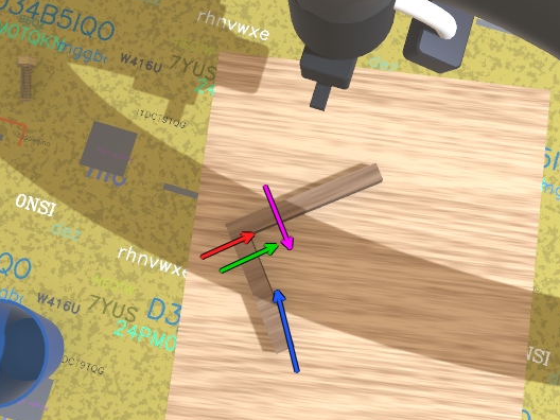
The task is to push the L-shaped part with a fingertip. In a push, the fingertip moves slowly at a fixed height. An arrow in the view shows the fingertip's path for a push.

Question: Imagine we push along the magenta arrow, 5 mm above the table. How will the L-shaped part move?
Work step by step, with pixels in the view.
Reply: The push goes from [265, 186] to [290, 247].
In the view, it goes mostly down.
The center of mass is at [287, 241].
The push's line passes through the center of mass.
Pushing down, through the center of mass, slides it with almost no turn.
Answer: It slides along with almost no turn.
